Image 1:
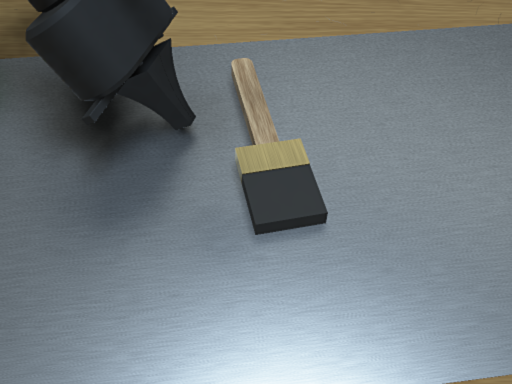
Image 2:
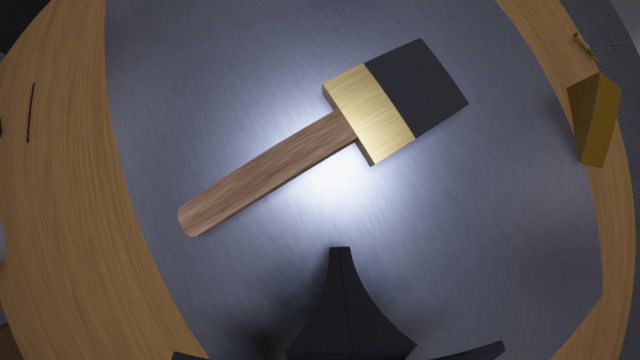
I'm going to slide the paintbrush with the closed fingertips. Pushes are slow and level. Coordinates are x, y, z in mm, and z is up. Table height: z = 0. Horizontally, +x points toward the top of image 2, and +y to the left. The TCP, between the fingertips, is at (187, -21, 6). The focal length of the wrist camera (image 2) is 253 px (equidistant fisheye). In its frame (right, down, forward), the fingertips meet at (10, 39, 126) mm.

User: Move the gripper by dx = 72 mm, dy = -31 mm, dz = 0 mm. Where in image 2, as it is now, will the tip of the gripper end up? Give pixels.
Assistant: (393, 120)

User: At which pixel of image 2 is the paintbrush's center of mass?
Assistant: (350, 123)

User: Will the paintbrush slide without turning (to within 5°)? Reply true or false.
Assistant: false

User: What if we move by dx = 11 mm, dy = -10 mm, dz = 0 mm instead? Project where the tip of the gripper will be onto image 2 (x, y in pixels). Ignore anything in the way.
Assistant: (357, 235)

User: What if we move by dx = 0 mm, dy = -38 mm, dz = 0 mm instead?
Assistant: (408, 253)

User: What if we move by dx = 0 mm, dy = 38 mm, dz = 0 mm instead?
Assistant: (265, 255)
